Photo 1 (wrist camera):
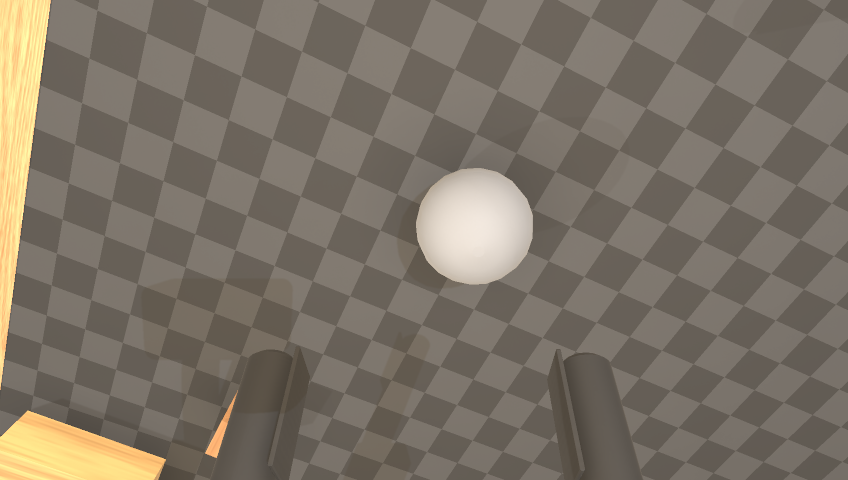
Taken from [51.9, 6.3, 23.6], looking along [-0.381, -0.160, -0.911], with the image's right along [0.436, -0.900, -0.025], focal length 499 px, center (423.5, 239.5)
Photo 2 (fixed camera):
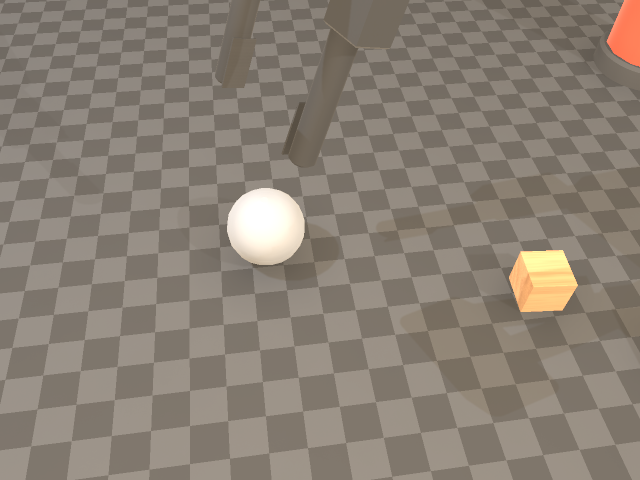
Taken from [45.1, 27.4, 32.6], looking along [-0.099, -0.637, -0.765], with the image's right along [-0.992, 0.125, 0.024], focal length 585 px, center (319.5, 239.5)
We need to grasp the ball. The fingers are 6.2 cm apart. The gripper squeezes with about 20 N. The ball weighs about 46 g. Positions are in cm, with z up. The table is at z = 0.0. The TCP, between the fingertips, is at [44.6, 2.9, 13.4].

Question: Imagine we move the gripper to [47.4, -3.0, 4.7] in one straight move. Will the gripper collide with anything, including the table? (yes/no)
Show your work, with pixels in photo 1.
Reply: Path of the gripper's tip: [427, 363] to [589, 232]
Height above the table: 13.4 cm to 4.7 cm
After 10.0 cm, a finger hits the ball at [483, 248].
Answer: yes

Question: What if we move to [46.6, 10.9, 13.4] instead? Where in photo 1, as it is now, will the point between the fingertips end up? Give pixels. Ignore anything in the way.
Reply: [130, 159]

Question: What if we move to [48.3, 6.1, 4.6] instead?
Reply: [398, 112]

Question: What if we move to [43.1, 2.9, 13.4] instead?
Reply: [401, 405]
